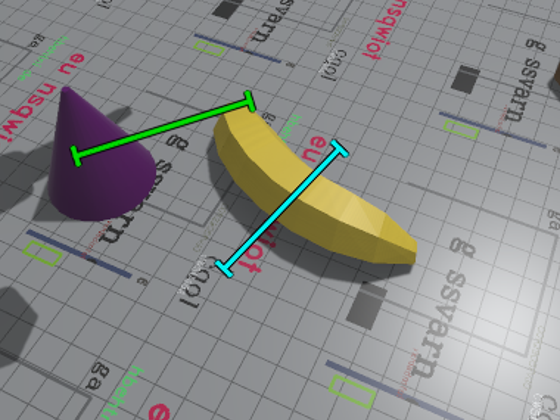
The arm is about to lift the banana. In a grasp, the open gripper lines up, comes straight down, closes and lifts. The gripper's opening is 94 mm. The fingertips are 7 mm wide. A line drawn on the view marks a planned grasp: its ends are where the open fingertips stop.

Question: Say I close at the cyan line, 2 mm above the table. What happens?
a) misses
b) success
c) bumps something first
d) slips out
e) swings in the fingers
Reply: b
